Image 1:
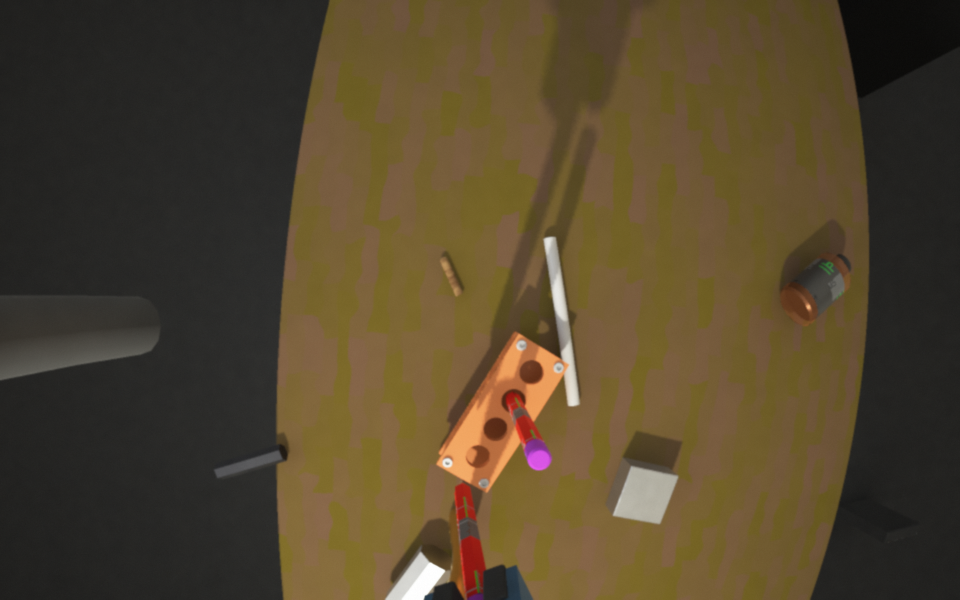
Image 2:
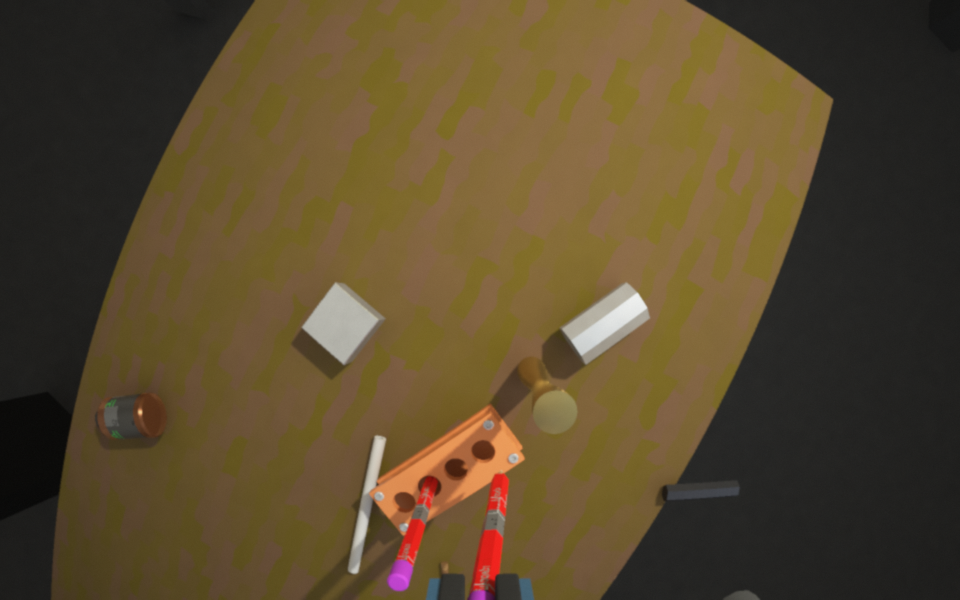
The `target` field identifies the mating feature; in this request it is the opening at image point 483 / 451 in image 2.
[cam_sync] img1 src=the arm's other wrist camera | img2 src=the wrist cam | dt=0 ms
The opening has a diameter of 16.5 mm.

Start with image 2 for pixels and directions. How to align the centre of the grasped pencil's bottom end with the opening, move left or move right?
left
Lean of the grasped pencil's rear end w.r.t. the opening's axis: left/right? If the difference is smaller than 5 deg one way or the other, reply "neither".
neither
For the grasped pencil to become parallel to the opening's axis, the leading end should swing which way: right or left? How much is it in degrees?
4 deg left
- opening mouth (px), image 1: [477, 456]
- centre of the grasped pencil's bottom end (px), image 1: [461, 482]
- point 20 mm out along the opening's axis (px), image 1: [478, 466]
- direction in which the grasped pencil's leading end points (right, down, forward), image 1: [-0.08, 0.04, 1.00]
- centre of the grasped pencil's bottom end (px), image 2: [501, 471]
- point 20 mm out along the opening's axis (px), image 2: [482, 461]
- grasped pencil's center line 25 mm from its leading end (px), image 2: [499, 486]
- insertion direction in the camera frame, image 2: [0.02, 0.00, 1.00]
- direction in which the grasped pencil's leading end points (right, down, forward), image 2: [0.09, 0.00, 1.00]
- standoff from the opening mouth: 37.8 mm
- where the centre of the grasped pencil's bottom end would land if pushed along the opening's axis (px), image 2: [500, 452]
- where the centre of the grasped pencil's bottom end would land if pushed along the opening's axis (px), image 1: [462, 462]
